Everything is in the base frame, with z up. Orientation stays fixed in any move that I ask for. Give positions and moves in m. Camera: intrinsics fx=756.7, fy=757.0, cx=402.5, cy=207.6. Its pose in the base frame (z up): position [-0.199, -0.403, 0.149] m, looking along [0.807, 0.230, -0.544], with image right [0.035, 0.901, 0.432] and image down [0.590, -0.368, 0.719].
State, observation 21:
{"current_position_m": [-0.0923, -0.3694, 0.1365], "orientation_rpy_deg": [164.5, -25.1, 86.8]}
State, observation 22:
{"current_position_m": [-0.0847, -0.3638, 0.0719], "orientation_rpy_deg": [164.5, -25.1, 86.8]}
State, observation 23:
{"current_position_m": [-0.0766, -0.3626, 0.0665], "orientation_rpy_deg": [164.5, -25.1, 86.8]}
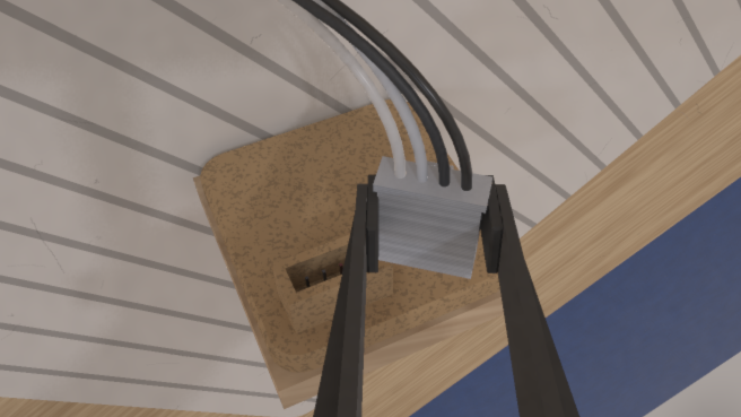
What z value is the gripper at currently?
0.0665 m
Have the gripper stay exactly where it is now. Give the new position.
[-0.0766, -0.3626, 0.0665]
